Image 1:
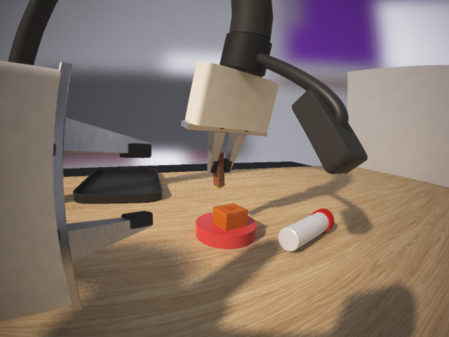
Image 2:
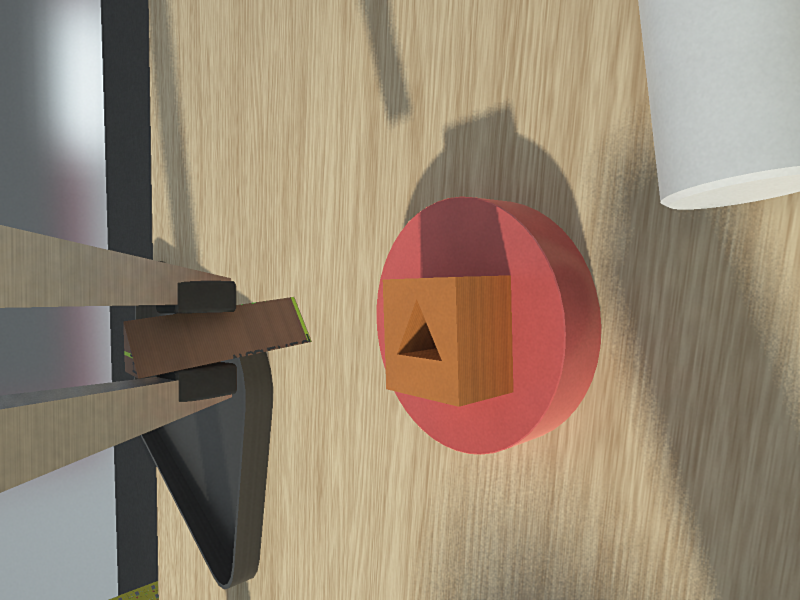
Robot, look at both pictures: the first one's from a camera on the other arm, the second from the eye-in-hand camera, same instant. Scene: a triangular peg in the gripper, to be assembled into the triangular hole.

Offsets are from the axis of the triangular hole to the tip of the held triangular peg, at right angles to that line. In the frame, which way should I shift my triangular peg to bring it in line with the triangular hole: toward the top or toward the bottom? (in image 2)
bottom

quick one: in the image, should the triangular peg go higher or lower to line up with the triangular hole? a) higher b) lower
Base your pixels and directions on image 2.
b

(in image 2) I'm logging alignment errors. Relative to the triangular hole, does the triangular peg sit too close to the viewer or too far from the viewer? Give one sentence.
It sits too far from the viewer.

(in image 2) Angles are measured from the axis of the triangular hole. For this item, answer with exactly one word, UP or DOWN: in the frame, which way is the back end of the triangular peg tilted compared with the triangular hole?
DOWN

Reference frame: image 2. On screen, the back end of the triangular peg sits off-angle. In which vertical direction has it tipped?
Down

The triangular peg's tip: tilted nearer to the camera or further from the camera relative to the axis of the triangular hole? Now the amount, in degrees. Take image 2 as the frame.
1° nearer

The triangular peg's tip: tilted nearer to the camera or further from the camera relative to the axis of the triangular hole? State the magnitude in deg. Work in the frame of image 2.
1° nearer
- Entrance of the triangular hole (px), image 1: (230, 208)
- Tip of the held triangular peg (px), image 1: (219, 187)
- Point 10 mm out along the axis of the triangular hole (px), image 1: (231, 199)
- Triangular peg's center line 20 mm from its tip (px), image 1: (218, 170)
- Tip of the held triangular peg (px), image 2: (297, 325)
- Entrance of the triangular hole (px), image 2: (417, 338)
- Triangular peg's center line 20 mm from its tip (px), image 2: (224, 339)
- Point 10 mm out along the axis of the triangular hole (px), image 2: (386, 342)
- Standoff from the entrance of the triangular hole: 17.9 mm
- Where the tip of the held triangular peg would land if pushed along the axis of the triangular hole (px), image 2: (352, 320)
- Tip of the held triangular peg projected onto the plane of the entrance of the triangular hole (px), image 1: (218, 201)
